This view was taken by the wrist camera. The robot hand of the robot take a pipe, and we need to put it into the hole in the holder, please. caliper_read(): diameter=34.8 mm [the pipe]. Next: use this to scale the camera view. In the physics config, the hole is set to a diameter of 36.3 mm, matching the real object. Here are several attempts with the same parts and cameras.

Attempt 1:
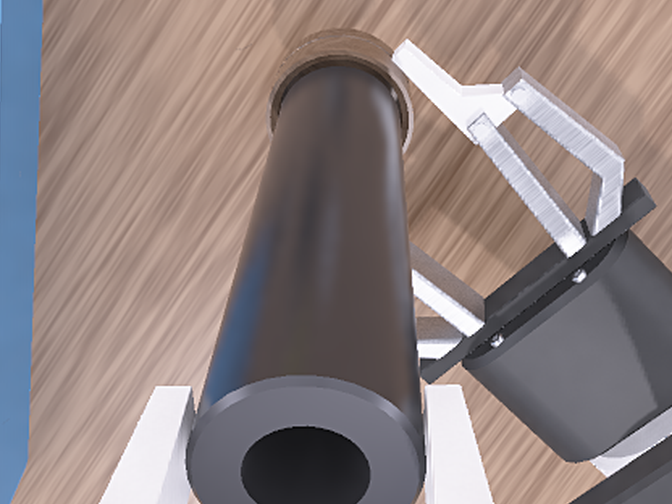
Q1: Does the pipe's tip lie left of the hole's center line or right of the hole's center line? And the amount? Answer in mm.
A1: 0.1 mm right
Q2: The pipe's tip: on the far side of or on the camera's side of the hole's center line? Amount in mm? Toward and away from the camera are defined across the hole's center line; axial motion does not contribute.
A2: 0.2 mm to the camera's side
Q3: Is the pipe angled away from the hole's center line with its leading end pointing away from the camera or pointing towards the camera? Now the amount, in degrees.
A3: 0°
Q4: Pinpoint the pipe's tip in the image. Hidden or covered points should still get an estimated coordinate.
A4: x=339, y=124
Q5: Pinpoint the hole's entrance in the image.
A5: x=339, y=121
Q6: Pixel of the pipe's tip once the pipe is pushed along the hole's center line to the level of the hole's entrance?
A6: x=340, y=121

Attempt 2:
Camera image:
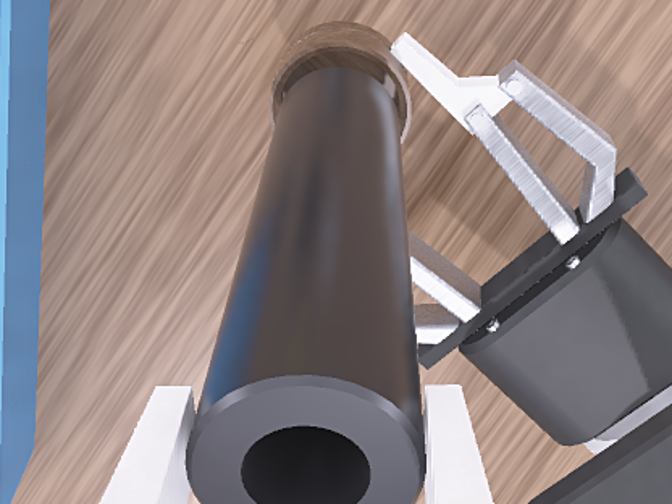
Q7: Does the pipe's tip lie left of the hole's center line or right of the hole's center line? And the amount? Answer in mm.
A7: 0.0 mm
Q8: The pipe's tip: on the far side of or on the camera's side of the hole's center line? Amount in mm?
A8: 0.0 mm
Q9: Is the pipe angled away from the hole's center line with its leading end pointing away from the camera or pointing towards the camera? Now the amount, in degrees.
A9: 0°
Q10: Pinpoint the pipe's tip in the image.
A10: x=338, y=125
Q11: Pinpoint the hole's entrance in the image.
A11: x=339, y=111
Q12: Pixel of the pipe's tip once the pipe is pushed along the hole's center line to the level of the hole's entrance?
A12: x=339, y=111

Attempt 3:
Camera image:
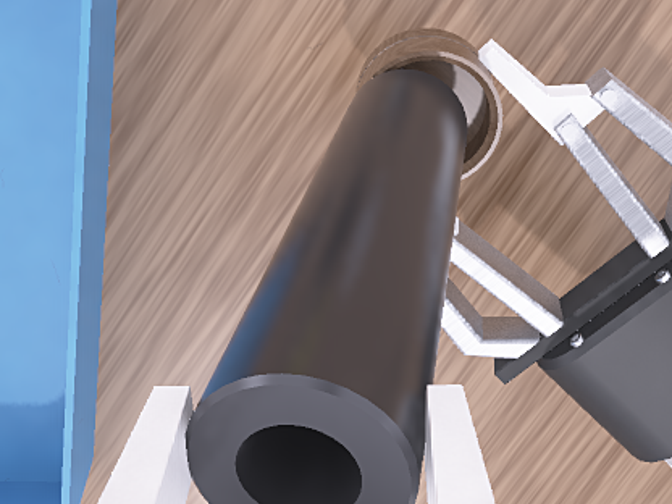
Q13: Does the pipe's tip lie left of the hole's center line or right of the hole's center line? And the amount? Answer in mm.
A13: 6.5 mm left
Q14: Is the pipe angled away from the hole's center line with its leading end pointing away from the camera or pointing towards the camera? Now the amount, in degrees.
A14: 2° away
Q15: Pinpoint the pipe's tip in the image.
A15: x=406, y=127
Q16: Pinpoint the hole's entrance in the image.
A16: x=428, y=122
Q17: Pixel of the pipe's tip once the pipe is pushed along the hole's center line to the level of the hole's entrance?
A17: x=406, y=123

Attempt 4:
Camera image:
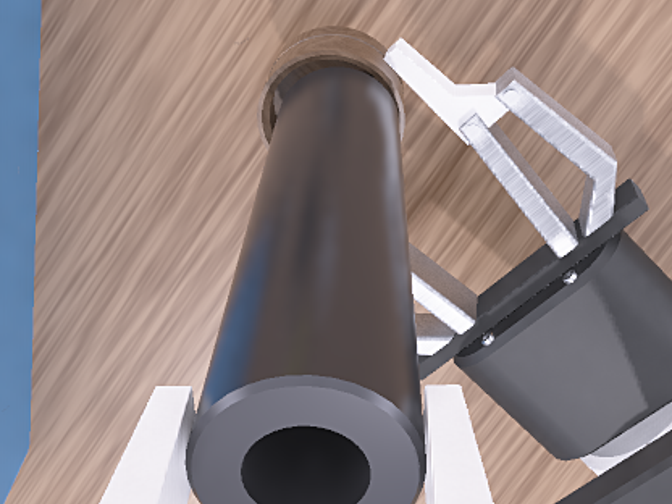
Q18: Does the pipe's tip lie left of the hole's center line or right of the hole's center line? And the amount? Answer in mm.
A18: 2.4 mm right
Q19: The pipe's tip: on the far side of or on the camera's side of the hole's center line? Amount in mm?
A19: 0.4 mm to the camera's side
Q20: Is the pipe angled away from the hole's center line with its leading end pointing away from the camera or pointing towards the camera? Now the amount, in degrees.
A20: 2° away
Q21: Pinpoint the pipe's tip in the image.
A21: x=338, y=125
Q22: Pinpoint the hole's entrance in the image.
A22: x=330, y=121
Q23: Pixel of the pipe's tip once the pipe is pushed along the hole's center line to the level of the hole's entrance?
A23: x=339, y=121

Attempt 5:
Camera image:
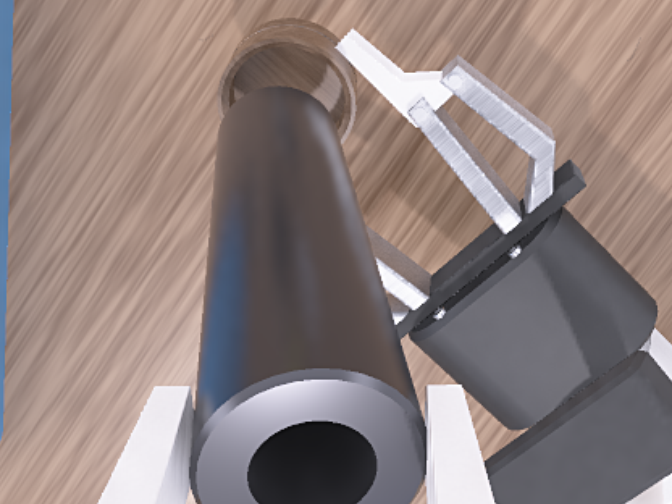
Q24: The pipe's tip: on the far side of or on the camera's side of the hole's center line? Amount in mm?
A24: 3.7 mm to the far side
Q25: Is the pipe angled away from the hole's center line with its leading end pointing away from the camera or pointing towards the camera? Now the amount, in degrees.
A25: 5° away
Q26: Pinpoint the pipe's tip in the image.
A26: x=278, y=144
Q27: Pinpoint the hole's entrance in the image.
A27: x=286, y=105
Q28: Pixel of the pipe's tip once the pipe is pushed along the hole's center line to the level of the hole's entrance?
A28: x=285, y=116

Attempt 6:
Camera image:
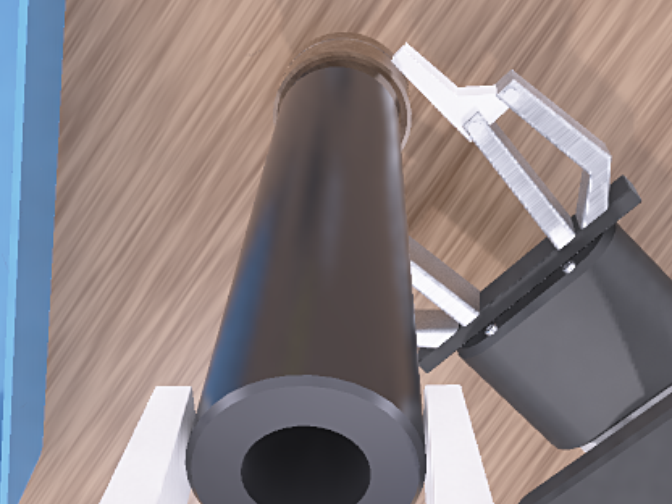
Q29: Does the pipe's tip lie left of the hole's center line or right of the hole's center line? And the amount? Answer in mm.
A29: 0.8 mm left
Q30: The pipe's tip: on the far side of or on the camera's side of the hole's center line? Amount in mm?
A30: 4.5 mm to the camera's side
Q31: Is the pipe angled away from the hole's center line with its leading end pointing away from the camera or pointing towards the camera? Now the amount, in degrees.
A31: 1° towards
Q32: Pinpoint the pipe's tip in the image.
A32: x=338, y=125
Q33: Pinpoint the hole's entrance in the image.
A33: x=342, y=118
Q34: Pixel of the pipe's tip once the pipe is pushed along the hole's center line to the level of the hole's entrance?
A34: x=341, y=104

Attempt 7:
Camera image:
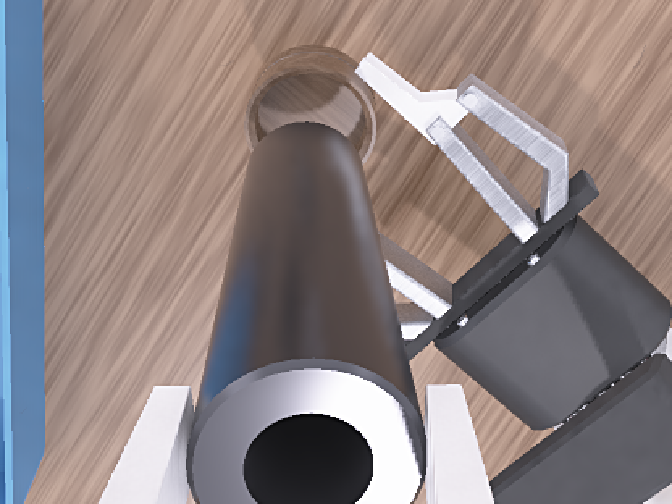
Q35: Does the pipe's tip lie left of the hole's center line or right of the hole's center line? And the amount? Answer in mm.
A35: 0.7 mm right
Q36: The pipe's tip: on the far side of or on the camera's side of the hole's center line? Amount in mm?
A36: 3.5 mm to the far side
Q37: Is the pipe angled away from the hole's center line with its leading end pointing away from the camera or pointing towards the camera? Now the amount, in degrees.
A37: 8° away
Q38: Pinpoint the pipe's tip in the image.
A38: x=305, y=178
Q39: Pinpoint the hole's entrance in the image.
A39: x=310, y=129
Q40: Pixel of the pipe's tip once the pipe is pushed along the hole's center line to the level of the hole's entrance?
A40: x=311, y=139

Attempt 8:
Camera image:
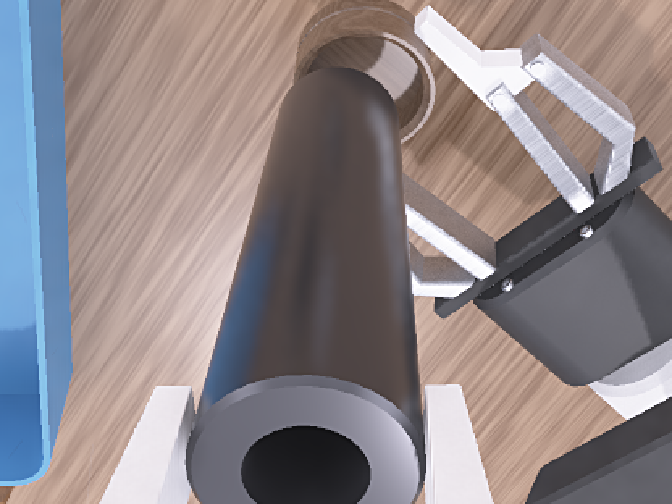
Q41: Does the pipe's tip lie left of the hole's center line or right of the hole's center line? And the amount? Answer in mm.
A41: 7.3 mm left
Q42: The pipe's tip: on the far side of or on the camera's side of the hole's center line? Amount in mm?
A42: 1.6 mm to the far side
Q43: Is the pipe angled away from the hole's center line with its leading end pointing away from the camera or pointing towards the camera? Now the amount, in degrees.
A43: 11° away
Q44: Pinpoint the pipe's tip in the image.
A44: x=338, y=125
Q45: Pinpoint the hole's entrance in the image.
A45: x=364, y=94
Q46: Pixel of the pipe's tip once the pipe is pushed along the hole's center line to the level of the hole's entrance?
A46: x=339, y=98
